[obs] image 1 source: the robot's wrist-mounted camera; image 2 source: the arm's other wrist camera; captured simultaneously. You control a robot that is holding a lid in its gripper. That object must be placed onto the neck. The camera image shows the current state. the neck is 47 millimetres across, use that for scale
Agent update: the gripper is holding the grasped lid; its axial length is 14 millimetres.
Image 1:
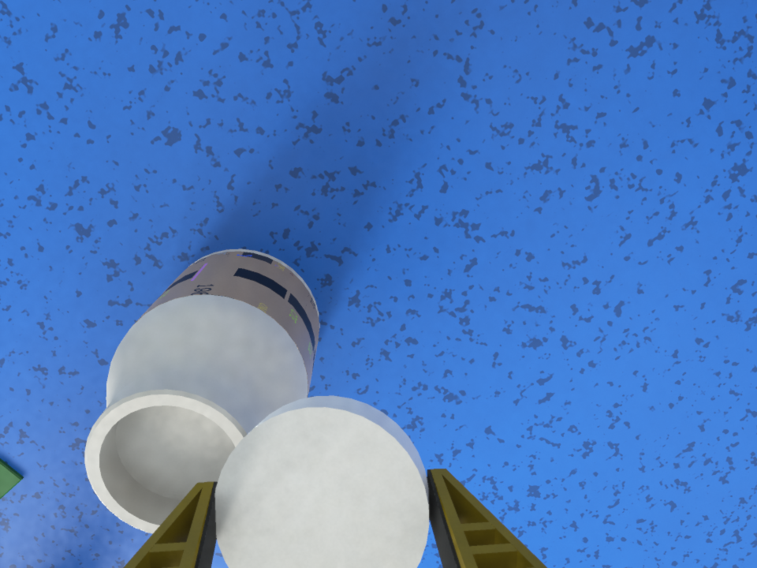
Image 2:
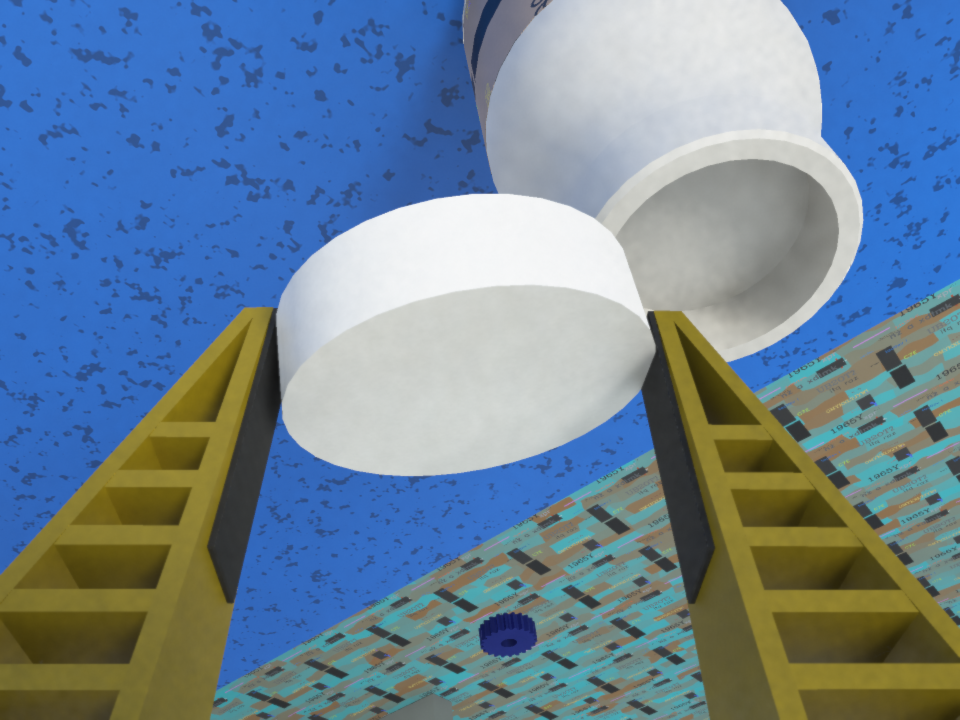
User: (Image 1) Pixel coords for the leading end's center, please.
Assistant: (328, 494)

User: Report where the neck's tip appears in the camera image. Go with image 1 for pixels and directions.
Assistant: (170, 468)

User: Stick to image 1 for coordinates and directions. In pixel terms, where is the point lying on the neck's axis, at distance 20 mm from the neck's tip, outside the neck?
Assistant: (146, 516)

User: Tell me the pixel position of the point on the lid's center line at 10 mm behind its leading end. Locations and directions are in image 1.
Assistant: (322, 509)

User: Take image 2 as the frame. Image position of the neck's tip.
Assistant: (719, 266)

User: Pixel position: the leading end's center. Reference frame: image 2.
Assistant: (456, 314)

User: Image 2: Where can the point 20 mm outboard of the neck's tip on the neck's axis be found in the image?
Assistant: (762, 347)

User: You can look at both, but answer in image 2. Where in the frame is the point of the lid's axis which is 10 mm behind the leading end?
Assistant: (467, 372)

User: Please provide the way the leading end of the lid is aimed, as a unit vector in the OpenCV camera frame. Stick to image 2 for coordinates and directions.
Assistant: [-0.18, -0.85, 0.50]

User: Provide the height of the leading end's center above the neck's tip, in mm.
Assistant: 10.6 mm

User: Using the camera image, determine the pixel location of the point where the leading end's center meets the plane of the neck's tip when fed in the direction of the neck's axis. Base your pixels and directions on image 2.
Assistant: (451, 272)

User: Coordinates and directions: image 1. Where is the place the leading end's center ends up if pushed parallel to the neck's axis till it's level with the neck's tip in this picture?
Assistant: (330, 471)

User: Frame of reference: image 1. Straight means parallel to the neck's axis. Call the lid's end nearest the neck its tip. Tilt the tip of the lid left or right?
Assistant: Left

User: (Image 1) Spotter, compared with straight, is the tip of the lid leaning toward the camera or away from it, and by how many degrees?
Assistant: Away from the camera, 14°

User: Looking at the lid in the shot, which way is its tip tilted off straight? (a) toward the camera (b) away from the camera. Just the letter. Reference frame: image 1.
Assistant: b
